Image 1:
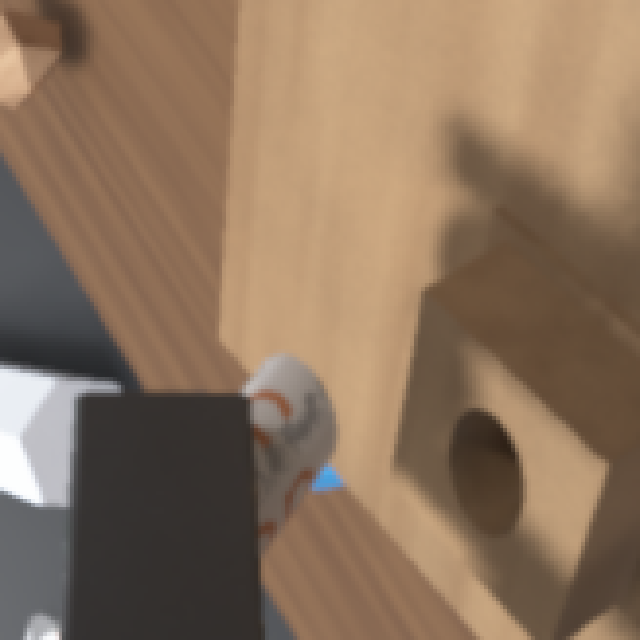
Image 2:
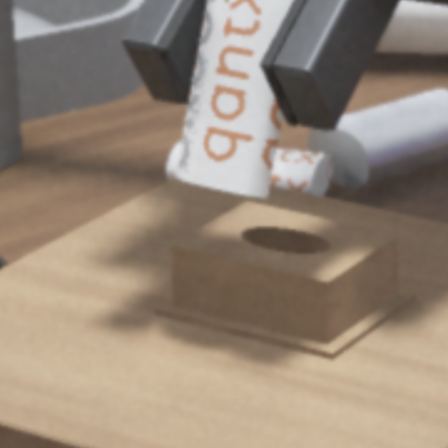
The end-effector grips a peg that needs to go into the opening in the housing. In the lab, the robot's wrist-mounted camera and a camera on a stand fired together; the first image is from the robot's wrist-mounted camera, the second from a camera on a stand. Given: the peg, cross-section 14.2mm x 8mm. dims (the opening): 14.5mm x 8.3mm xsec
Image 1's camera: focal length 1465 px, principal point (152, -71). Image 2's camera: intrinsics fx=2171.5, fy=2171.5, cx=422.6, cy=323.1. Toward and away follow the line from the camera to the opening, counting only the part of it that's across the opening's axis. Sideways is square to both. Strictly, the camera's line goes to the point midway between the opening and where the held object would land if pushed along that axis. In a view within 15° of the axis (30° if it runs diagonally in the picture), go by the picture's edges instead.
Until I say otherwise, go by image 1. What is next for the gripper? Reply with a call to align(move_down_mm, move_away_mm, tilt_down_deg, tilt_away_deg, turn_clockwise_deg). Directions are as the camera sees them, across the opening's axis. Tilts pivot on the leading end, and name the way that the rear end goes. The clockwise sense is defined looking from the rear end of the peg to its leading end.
align(11.7, -2.2, -19, 8, 2)
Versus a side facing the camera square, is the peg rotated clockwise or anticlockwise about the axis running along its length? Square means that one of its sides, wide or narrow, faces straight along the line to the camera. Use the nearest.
Anticlockwise
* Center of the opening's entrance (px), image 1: (485, 474)
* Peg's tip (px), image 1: (295, 414)
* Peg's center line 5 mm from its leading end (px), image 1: (262, 457)
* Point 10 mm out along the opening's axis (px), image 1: (394, 535)
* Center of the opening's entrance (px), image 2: (285, 239)
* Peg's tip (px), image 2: (220, 187)
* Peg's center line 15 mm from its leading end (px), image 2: (241, 79)
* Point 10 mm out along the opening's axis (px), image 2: (284, 174)
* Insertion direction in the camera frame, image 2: [-0.02, 0.91, 0.41]
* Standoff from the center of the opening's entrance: 11 mm
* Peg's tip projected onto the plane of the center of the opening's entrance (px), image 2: (222, 262)
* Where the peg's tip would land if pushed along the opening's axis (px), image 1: (396, 354)
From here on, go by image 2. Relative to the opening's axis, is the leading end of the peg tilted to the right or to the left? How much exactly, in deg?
12° left
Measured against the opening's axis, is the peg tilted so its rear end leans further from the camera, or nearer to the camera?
Further
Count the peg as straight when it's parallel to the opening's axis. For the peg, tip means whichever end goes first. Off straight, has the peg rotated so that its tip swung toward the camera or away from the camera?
Toward the camera
